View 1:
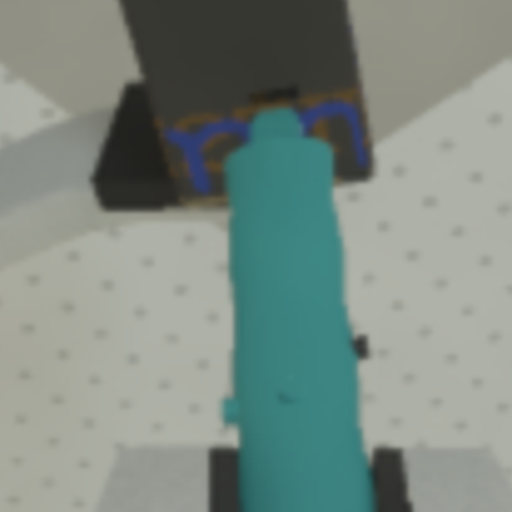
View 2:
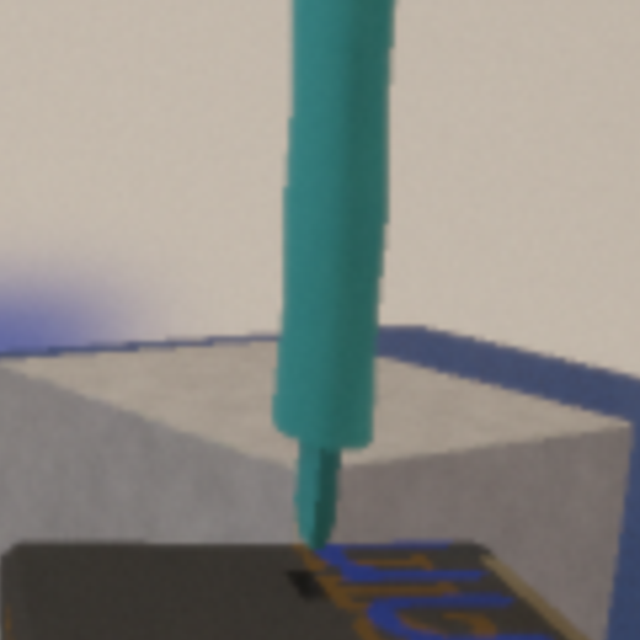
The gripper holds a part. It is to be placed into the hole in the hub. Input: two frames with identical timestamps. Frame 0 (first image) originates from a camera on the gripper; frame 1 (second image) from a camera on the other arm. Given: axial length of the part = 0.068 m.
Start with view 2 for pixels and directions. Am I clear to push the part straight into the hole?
Yes. It's lined up and straight, so push it straight in.
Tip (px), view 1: (274, 112)
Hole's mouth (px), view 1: (273, 96)
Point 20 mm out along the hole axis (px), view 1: (285, 228)
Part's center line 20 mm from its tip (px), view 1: (285, 249)
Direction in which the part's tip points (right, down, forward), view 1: [-0.01, -0.58, 0.81]
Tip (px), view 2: (311, 542)
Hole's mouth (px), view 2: (306, 584)
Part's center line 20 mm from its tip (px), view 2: (334, 216)
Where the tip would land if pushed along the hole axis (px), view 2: (307, 584)
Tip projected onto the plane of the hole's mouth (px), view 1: (272, 96)
